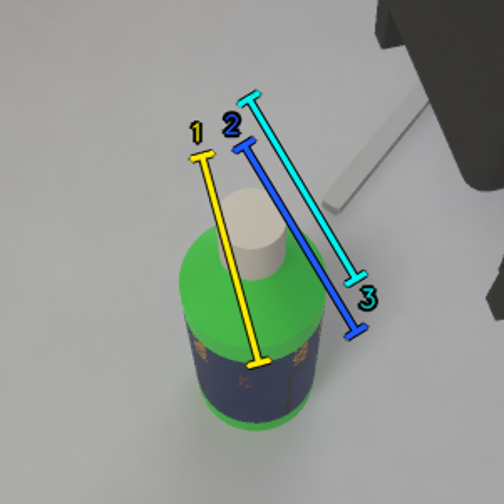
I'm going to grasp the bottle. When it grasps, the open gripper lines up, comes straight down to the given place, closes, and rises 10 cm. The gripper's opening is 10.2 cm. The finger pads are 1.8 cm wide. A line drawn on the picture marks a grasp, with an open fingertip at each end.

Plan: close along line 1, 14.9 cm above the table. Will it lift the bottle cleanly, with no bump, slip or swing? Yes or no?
Yes
